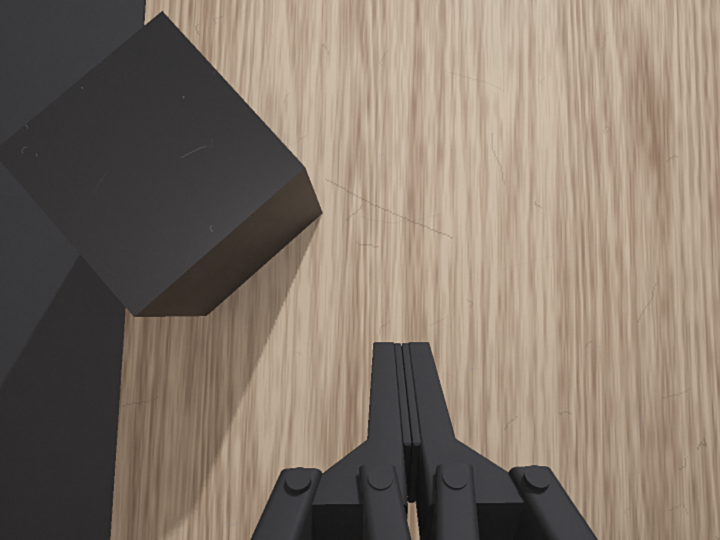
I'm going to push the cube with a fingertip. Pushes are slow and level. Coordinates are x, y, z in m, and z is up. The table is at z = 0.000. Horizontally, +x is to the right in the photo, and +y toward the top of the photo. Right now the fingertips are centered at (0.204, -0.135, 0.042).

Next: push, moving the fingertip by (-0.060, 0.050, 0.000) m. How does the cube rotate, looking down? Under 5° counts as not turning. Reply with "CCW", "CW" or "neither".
neither

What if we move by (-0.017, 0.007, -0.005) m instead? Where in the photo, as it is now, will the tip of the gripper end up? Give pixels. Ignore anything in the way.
(337, 344)
